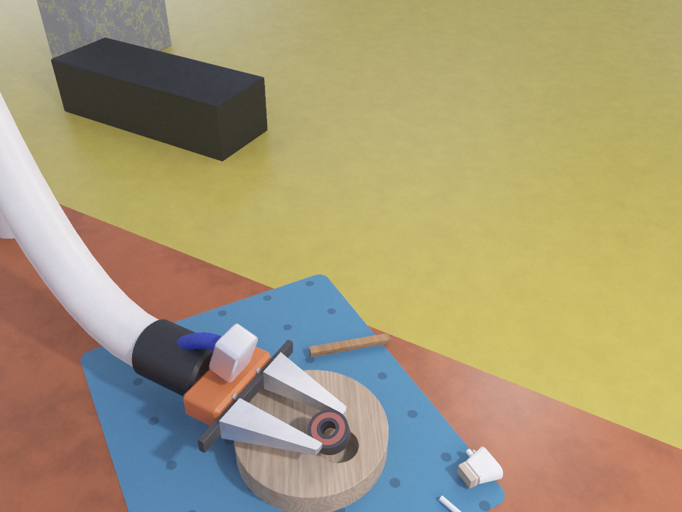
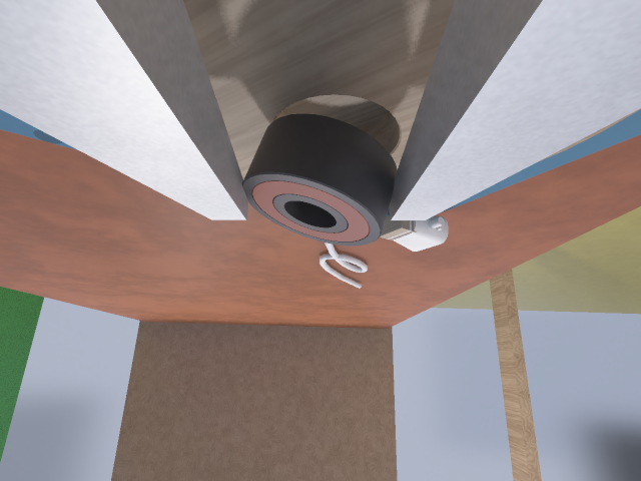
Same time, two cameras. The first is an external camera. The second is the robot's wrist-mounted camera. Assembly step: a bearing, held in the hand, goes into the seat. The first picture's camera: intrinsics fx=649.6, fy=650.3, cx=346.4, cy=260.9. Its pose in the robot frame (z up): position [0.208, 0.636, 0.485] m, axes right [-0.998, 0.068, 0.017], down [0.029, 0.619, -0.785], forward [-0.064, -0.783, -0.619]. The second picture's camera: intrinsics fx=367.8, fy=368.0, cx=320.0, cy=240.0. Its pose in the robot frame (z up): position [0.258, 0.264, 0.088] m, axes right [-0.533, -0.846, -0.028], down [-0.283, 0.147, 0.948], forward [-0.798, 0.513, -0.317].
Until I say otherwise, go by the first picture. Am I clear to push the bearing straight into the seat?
Not yet. Tilt the bearing's rear end 9° right and 14° farther from the camera, pivoting on its leading end. Shift the bearing 6.1 mm right and 1.8 mm closer to the camera. Then guide it straight in.
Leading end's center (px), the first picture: [330, 435]
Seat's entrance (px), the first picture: [337, 444]
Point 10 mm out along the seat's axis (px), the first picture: [338, 437]
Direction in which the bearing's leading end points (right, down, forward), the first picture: [0.13, 0.61, 0.78]
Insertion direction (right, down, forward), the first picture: [-0.02, 0.79, 0.62]
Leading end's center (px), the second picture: [329, 162]
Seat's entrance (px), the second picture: [334, 140]
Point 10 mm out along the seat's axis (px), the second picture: [334, 173]
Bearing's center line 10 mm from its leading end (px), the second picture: [316, 197]
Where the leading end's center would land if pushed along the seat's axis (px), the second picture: [330, 126]
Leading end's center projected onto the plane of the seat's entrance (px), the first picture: [330, 443]
